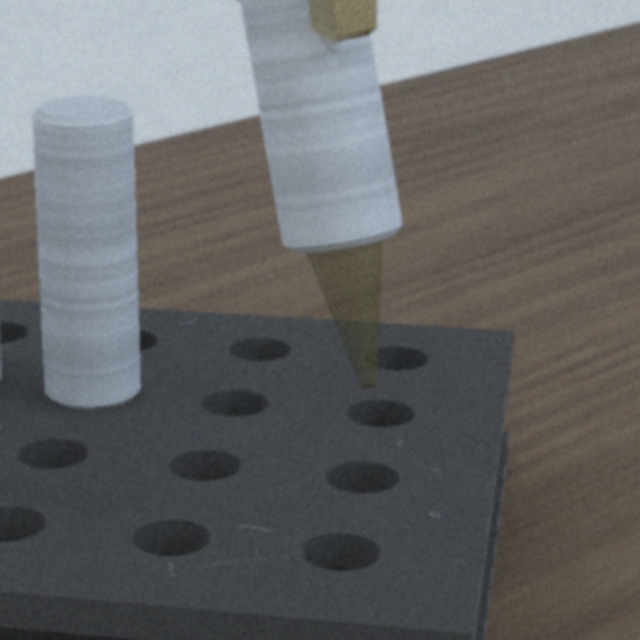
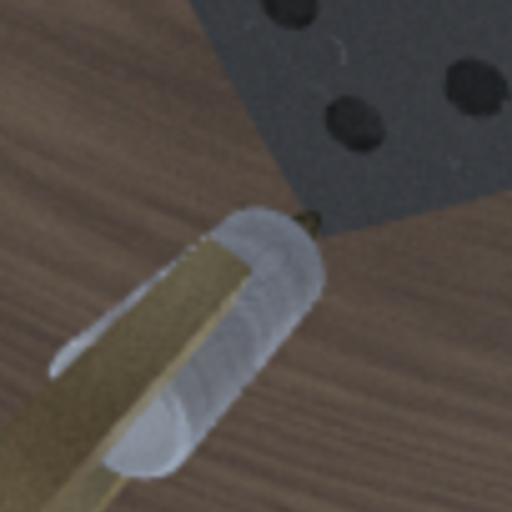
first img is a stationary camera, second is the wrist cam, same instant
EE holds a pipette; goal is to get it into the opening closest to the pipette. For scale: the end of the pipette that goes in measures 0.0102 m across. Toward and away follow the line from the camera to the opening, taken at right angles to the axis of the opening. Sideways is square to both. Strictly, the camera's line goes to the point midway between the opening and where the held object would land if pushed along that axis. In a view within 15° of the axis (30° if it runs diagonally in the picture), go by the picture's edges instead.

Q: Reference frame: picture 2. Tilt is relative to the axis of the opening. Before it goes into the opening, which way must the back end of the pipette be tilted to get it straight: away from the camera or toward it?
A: The back end must be tilted 13.9° away from the camera.
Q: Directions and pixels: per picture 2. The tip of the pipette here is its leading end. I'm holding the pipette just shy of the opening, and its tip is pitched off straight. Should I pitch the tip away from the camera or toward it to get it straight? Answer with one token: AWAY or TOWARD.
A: TOWARD
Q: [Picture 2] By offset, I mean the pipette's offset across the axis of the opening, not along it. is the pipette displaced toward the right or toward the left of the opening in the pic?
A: toward the right
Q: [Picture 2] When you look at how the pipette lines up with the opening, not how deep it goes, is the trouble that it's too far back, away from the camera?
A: Yes
